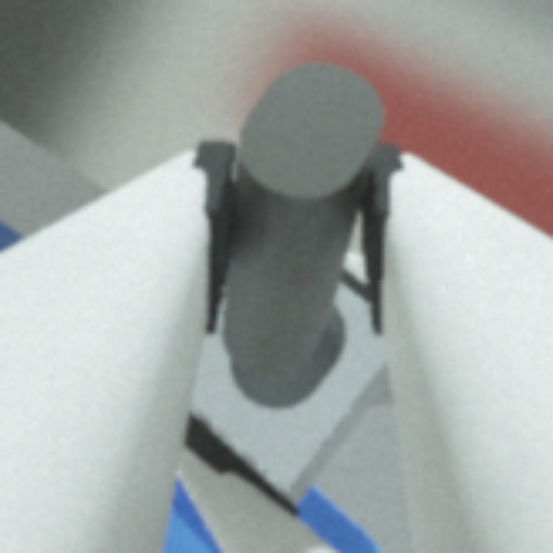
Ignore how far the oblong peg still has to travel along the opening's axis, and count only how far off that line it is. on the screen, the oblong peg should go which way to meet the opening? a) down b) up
b

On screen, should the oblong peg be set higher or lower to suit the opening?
higher

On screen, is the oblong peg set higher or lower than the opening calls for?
lower

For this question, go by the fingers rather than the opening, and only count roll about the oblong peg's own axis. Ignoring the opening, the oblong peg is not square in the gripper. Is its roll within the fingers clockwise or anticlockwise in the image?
Clockwise

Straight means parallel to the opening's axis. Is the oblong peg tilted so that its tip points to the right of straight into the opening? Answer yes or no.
no

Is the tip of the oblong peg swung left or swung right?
It's swung left.

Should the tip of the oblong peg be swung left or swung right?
It should be swung right.

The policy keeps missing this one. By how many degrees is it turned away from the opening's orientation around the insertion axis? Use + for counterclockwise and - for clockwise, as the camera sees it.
11.2°

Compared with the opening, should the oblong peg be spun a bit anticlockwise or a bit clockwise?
clockwise

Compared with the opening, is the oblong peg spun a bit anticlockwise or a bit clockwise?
anticlockwise

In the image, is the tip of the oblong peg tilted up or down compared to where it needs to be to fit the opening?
down

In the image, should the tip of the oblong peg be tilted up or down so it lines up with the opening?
up

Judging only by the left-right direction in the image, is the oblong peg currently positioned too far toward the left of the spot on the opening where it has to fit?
Yes
